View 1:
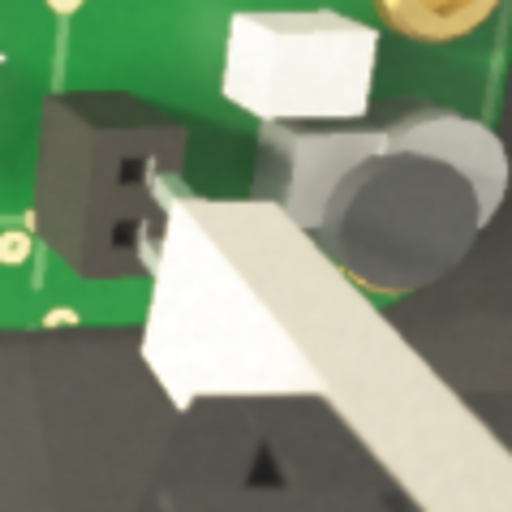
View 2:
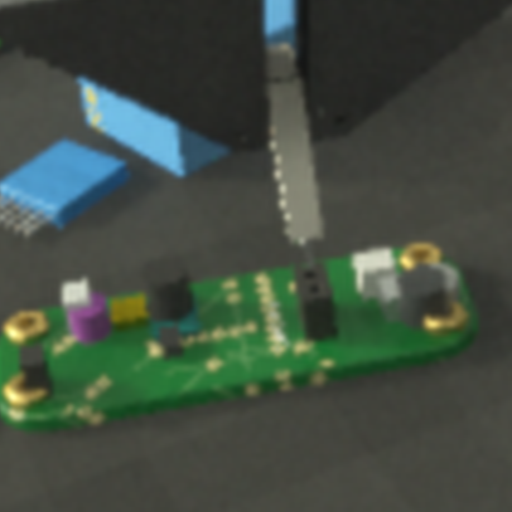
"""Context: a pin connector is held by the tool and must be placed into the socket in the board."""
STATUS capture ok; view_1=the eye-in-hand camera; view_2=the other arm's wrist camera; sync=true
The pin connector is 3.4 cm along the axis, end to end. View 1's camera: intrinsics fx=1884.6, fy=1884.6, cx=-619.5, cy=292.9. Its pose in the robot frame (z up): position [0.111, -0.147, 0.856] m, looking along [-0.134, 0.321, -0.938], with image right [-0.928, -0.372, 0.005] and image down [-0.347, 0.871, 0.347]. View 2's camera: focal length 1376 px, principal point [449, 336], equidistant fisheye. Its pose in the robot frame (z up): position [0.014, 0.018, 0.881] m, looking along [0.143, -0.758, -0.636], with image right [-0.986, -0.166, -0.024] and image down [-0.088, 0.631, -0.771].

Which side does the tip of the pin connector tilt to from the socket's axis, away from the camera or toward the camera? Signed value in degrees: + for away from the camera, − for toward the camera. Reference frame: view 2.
7

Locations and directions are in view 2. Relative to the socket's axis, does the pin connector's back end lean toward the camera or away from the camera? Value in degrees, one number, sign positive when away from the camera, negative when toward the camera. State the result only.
-7

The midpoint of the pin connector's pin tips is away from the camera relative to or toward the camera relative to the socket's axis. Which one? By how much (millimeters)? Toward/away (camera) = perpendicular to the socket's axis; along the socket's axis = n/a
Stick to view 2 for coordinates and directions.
Away, 0.6 mm

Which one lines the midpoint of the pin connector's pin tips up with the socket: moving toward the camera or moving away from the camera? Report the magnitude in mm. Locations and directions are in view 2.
Toward, 0.6 mm

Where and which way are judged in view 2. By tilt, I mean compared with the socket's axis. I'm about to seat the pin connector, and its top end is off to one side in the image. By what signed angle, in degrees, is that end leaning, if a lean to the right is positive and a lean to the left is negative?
-2°

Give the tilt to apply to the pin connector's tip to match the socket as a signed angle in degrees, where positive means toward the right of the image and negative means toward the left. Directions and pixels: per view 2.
-2°
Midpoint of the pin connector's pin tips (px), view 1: [158, 216]
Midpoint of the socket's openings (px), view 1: [132, 204]
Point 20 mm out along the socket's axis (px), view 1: [309, 346]
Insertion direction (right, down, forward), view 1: [0.00, -0.35, 0.94]
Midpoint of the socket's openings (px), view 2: [312, 280]
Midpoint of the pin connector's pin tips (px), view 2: [308, 257]
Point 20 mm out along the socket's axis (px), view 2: [300, 163]
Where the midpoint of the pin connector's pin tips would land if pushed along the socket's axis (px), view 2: [310, 278]
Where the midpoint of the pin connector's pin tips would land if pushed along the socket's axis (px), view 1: [129, 193]
